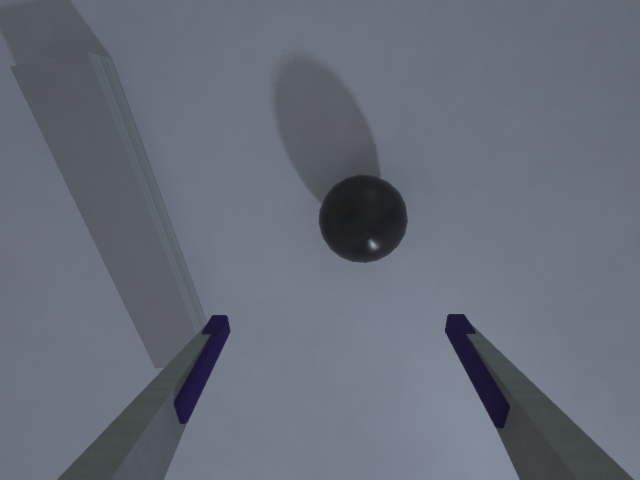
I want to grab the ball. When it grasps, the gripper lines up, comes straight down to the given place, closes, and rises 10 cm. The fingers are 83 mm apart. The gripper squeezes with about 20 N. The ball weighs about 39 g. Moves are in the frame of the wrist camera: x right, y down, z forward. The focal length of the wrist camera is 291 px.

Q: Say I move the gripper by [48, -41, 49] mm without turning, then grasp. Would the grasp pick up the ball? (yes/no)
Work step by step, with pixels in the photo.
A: Open fingertips: [343, 225] and [495, 222]
Their height above the table: 31 mm
Way in: a finger hits the ball at [342, 234].
Answer: no
